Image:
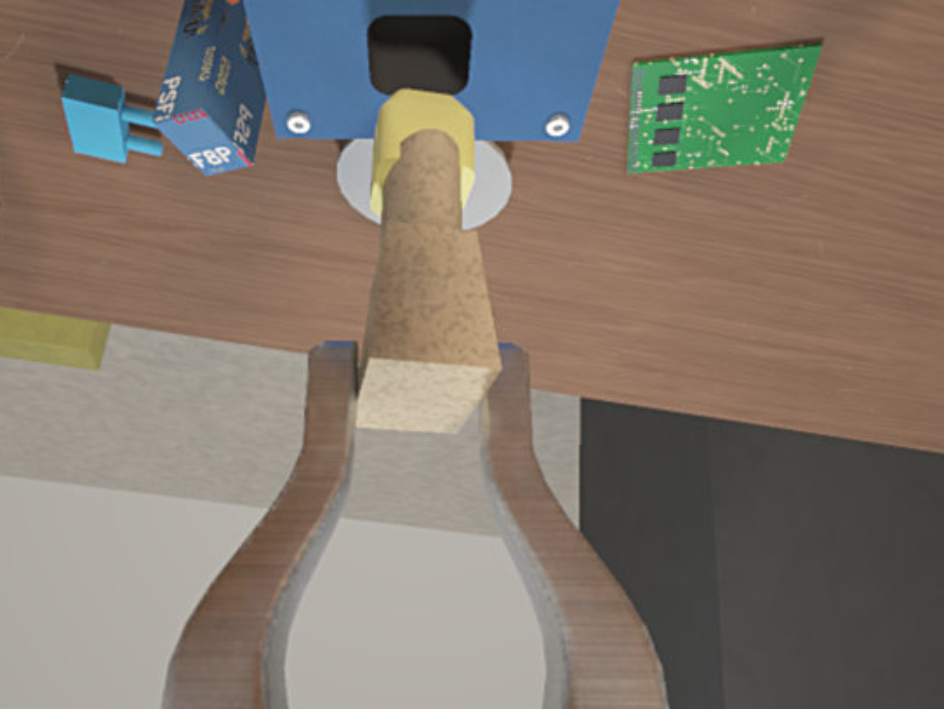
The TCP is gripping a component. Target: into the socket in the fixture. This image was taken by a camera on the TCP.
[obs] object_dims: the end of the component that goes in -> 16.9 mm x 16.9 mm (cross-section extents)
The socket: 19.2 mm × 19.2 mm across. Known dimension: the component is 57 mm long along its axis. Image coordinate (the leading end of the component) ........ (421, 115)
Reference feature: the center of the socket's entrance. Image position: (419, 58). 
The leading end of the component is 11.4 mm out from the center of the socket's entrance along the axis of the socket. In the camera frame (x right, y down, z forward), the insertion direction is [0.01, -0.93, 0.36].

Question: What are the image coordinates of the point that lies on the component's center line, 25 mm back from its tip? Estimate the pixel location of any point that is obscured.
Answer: (420, 230)
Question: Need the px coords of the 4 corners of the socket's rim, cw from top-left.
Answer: (364, 14), (474, 15), (467, 97), (370, 95)
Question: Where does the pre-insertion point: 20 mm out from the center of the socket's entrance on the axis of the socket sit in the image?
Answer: (418, 144)
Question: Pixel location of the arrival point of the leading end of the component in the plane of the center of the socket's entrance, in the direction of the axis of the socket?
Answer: (422, 68)
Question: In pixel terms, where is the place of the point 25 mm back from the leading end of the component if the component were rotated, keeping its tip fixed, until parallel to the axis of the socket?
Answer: (420, 230)
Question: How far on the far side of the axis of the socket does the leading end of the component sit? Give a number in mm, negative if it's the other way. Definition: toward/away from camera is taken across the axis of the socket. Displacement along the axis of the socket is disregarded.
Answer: 2.4
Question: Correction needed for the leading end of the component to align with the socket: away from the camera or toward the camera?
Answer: toward
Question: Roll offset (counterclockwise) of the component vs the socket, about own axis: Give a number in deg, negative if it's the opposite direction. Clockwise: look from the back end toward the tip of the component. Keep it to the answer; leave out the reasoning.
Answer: -10
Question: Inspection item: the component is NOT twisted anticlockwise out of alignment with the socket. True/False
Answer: True
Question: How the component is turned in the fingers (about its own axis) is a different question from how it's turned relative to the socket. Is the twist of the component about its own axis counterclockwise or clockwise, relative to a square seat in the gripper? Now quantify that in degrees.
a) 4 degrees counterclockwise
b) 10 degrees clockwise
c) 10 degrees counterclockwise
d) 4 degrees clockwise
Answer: b
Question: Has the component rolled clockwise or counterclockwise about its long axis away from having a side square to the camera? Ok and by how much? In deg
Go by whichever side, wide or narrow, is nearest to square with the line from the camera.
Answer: 10 degrees clockwise
